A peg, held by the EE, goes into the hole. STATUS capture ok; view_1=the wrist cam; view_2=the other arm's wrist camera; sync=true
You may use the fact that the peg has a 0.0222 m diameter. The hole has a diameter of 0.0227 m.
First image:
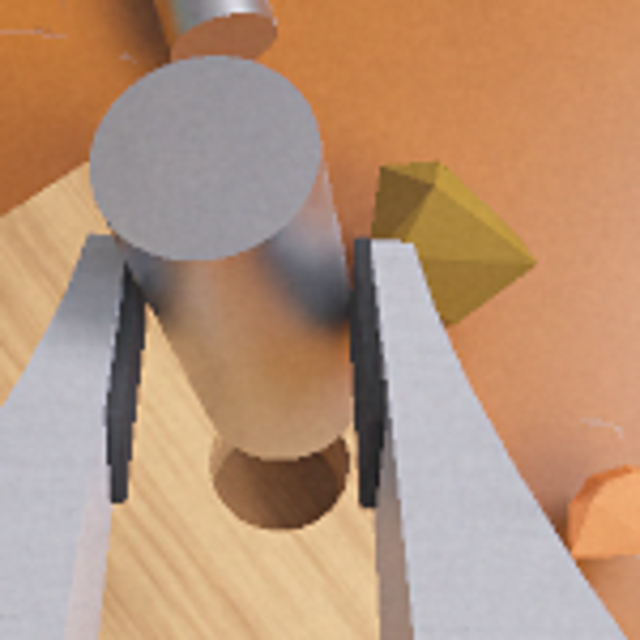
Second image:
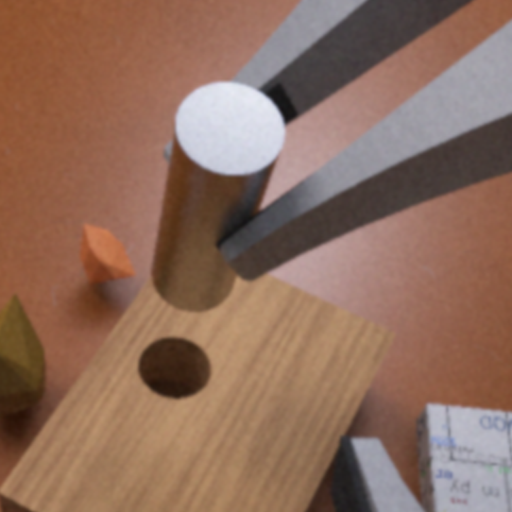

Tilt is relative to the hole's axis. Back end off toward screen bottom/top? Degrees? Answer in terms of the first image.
Toward screen top, 3.5°
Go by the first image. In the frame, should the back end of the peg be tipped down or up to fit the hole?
down
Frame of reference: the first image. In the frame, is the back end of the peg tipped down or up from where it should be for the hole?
up
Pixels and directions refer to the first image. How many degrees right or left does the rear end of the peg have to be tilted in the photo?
9.0° right.
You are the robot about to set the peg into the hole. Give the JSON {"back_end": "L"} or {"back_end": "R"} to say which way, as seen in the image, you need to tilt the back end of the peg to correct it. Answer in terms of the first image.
{"back_end": "R"}
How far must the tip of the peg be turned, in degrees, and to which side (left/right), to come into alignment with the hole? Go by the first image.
9.0 degrees, left
